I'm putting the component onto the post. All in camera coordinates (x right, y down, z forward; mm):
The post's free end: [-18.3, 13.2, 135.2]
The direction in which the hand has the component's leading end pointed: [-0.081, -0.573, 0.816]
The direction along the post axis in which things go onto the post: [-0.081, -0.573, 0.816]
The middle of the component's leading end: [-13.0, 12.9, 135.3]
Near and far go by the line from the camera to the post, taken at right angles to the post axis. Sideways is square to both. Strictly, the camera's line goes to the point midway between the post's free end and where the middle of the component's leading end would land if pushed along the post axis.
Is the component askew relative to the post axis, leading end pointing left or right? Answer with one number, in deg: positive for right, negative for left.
0.0
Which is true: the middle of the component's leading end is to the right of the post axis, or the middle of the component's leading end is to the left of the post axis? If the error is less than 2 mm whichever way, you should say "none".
Right
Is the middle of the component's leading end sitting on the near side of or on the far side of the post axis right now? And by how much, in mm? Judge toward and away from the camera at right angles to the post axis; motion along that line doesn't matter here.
1 mm to the near side
